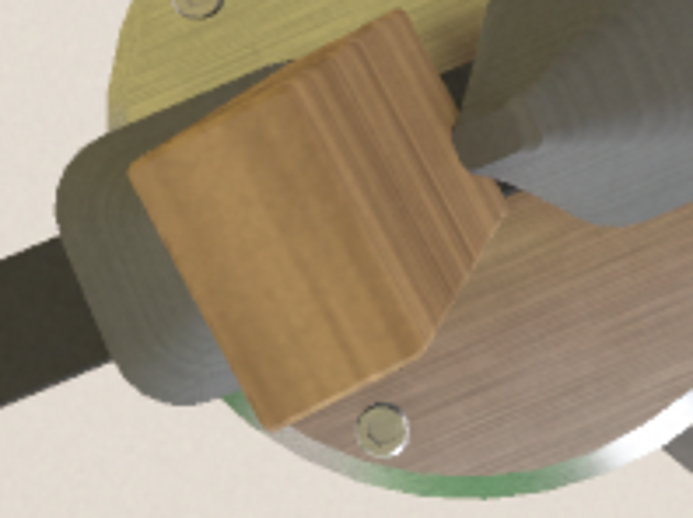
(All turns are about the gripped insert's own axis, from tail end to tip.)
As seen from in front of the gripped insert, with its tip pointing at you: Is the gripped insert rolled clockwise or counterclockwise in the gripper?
Counterclockwise

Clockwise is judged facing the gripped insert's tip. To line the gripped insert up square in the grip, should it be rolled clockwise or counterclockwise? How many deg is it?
Clockwise, 4.5°

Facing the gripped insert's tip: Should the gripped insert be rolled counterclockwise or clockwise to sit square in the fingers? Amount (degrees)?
Clockwise, 4.5°
